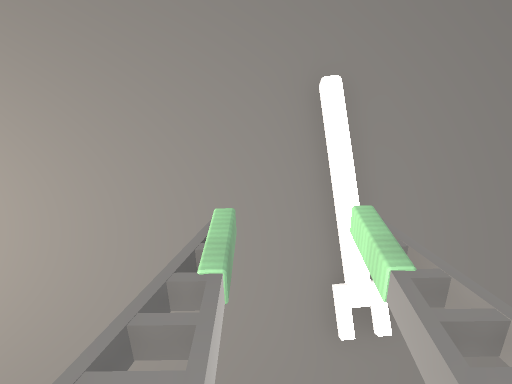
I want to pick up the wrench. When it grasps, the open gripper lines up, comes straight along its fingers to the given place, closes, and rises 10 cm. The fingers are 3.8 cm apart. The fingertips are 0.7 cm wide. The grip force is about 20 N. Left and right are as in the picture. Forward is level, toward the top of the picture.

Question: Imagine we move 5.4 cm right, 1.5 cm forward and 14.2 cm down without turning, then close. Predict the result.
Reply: It's held firmly, and lifts cleanly.
